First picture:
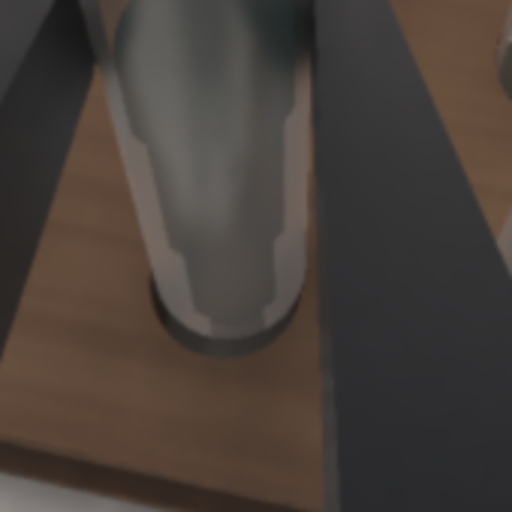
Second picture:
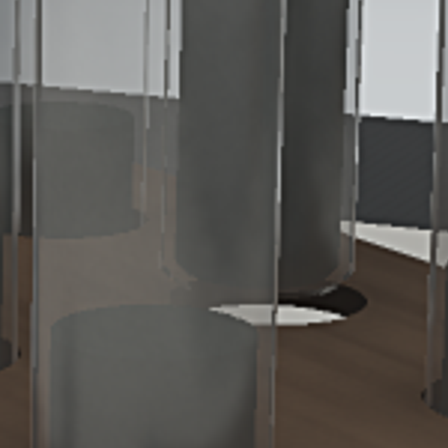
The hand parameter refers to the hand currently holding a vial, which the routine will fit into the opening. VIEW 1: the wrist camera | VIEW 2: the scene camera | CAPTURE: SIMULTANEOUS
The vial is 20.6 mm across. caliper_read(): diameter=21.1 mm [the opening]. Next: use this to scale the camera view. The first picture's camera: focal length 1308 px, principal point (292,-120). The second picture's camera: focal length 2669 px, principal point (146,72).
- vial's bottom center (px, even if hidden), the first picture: (230,264)
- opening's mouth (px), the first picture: (226,280)
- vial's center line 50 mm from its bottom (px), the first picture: (211,110)
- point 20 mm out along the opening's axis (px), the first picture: (222,231)
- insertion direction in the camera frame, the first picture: [-0.02, 0.56, 0.83]
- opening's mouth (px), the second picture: (268,298)
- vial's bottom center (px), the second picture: (256,275)
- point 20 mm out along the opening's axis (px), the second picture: (272,114)
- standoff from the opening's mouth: 2.6 mm
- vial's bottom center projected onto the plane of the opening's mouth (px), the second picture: (255,299)
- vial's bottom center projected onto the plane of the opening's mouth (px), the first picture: (230,270)
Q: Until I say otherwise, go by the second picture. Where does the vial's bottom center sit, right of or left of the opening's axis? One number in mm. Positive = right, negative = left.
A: -1.3
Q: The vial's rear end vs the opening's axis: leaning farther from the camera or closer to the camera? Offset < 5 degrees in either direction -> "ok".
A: ok
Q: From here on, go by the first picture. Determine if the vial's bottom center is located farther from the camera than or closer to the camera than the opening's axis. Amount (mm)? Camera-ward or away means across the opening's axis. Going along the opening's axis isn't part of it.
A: farther, 1.2 mm
